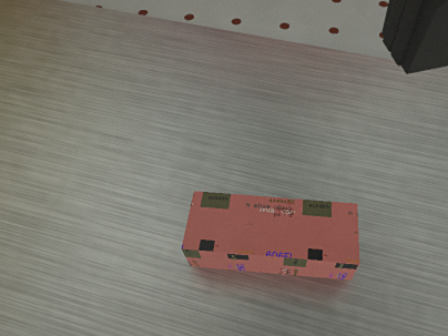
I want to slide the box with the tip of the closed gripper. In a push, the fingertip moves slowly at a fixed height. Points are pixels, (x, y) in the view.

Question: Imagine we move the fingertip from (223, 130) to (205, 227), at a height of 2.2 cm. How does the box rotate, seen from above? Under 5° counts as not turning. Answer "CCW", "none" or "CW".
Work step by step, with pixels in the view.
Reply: In the view, it goes mostly down.
The center of mass is at (272, 235). Projected to the push's height, it's at (272, 228).
The push's line passes left of the center of mass.
Pushing down, left of the center of mass, turns it counterclockwise.
Answer: CCW
